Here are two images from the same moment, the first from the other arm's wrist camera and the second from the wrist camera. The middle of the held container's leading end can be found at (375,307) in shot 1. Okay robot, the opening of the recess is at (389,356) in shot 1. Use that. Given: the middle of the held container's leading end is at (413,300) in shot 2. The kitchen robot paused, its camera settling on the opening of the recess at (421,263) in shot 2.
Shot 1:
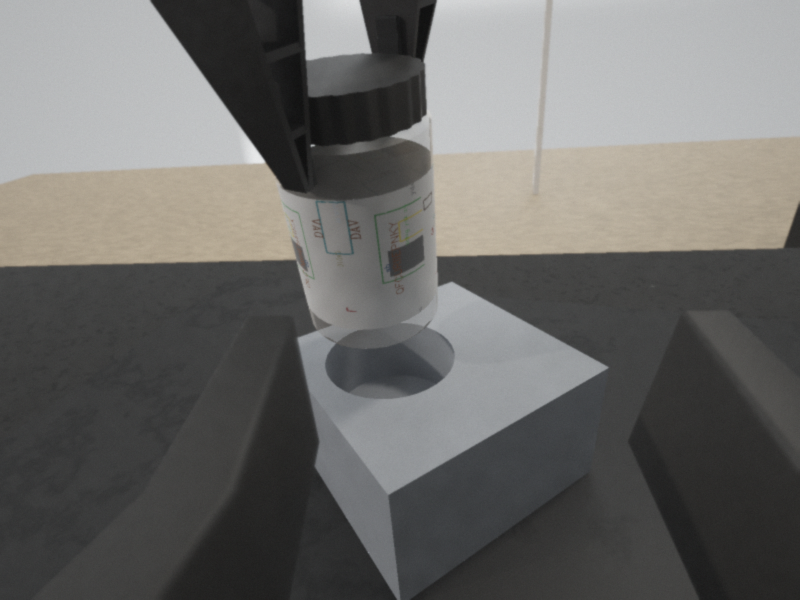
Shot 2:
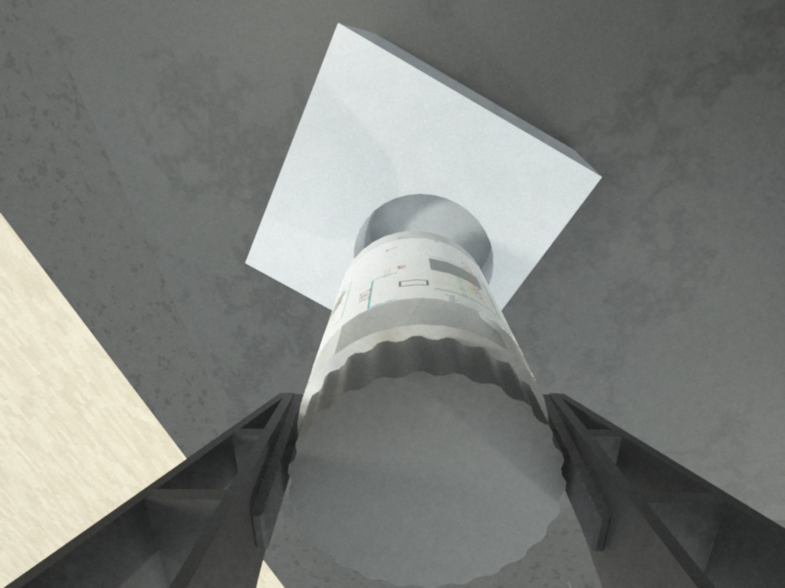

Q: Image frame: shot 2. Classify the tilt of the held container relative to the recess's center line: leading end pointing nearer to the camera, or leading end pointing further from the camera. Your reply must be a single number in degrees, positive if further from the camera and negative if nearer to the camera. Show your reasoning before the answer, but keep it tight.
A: If it were straight, the held container would be seen about 28° from end-on
It's seen about 22° from end-on
Its rear end leans 28 - 22 = 6° nearer to the camera, so its leading end points further from the camera
=> 6
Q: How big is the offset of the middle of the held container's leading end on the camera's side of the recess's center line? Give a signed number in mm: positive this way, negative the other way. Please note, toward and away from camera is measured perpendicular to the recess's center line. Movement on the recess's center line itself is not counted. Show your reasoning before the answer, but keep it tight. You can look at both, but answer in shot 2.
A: Shot 2: leading end at (413,300), recess at (421,263)
Shot 1: leading end at (375,307), recess at (389,356)
Let g be the gap along the axis, d the offset away from shot 2's camera, and s the offset to the right in shot 2
s ≈ 1.1 mm
In shot 2 it looks 12.9 mm out along the axis: 0.39 g + 0.92 d - 0.01 s = 12.9
In shot 1 it looks 19.4 mm out along the axis: 0.82 g + 0.43 d - 0.38 s = 19.4
Solving: g = 21.6 mm, d = 4.9 mm
=> -4.9
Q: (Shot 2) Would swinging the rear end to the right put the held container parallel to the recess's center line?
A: No
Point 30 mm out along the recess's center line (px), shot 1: (383,291)
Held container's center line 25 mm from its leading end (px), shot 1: (367,254)
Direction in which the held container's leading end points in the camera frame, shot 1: [0.08, 0.78, 0.62]
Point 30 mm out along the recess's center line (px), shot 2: (410,298)
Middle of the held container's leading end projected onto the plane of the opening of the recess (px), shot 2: (421,275)
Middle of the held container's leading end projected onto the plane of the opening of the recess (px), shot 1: (380,353)
